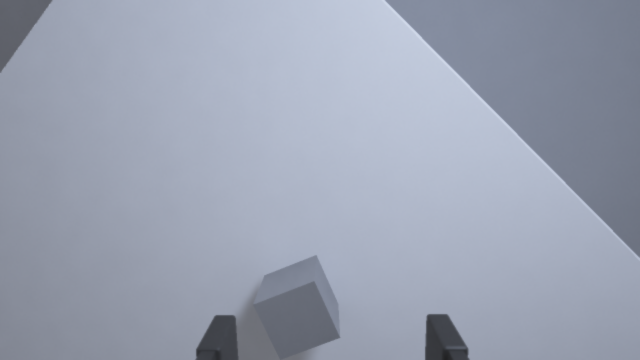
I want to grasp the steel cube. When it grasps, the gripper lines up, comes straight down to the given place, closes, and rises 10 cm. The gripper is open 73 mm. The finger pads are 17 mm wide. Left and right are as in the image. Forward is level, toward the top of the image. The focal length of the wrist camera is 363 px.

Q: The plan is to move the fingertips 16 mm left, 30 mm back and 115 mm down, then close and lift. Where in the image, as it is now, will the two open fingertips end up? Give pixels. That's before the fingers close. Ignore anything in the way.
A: [256, 277] and [357, 277]

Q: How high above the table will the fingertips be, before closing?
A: 16 mm

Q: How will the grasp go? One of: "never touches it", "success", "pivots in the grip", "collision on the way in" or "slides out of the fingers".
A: success

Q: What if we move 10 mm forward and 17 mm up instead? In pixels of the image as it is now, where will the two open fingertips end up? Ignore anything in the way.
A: [223, 343] and [440, 342]

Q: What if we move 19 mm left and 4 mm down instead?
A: [194, 331] and [375, 330]

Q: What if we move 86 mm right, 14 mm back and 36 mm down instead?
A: [430, 321] and [581, 320]

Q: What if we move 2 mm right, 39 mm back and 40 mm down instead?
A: [263, 358] and [404, 358]
